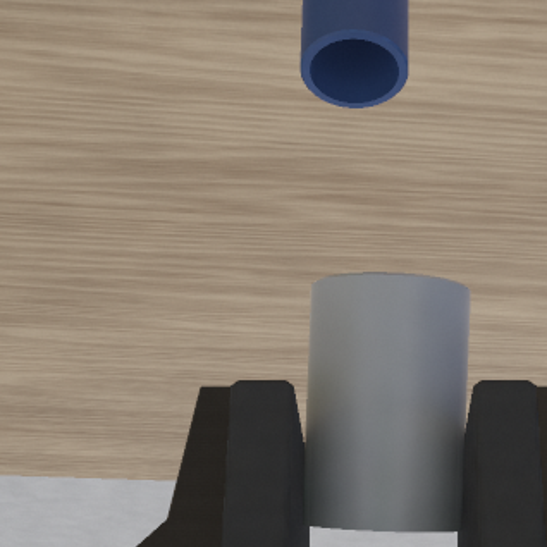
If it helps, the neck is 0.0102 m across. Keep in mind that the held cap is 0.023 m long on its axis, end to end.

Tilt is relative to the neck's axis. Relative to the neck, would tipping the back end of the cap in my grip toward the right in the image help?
Yes
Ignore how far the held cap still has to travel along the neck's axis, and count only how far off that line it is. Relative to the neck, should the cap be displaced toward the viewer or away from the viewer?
Toward the viewer
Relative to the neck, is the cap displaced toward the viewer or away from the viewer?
Away from the viewer
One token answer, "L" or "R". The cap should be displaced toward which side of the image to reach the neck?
L
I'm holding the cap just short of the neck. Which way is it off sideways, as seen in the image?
Right.
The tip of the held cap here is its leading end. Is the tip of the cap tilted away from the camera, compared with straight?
No
